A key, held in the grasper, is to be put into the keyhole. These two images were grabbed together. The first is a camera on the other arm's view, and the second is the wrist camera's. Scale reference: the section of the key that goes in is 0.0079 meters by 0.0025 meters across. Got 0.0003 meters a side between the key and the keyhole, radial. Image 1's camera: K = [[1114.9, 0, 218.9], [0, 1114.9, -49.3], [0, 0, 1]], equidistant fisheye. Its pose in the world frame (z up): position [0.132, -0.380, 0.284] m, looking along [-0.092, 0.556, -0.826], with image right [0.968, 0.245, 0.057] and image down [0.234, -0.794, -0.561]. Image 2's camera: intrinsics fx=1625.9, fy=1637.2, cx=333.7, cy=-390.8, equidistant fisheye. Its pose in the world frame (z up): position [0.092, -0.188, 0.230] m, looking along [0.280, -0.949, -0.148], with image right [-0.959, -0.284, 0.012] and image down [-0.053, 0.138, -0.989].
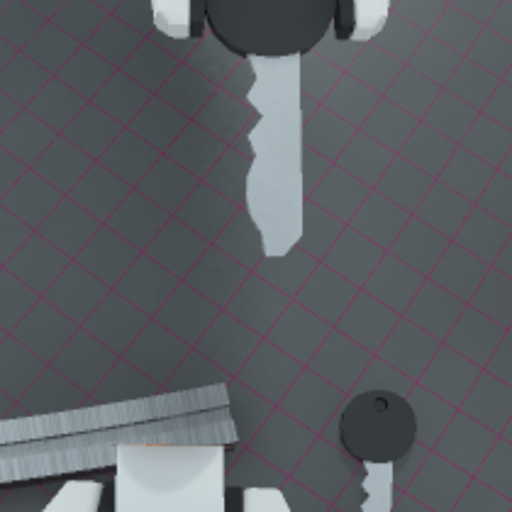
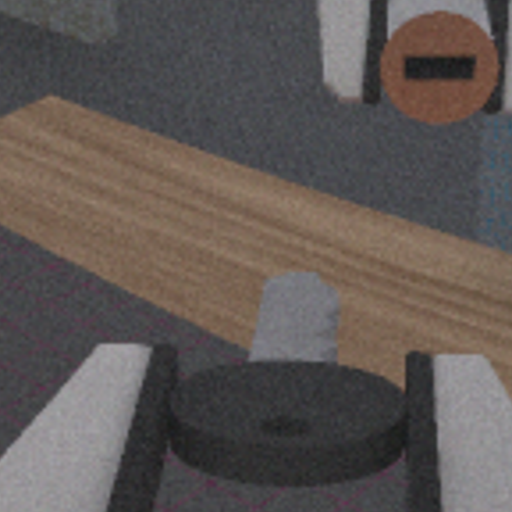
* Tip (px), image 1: [273, 257]
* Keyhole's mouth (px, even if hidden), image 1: [169, 446]
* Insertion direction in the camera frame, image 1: [0.01, 0.89, -0.46]
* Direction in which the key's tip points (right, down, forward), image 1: [0.00, 0.94, -0.34]
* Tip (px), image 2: [305, 283]
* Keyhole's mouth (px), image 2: [439, 67]
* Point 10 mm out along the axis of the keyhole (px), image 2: [442, 95]
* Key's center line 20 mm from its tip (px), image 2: [297, 347]
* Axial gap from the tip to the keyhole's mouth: 26.7 mm
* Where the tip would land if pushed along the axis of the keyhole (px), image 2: [314, 188]
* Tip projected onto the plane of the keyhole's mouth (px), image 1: [276, 450]
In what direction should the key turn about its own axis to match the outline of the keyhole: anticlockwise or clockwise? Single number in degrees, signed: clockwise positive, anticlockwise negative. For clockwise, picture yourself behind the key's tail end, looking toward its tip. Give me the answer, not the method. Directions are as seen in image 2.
0.0
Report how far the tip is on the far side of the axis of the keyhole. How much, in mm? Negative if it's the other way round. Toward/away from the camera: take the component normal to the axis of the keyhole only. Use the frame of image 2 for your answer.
+15.2
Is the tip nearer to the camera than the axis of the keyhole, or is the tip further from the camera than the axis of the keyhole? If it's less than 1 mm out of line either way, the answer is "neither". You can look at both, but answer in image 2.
Further
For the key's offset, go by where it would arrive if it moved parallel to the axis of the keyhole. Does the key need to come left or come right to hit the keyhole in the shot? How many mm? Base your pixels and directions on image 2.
Right, 14.7 mm
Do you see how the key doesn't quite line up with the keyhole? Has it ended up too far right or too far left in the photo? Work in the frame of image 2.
It's ended up too far left.
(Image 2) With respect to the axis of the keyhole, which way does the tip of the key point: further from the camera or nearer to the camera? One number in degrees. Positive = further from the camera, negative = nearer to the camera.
+7.6
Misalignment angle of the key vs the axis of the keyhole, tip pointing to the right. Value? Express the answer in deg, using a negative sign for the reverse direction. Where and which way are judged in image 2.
-0.3
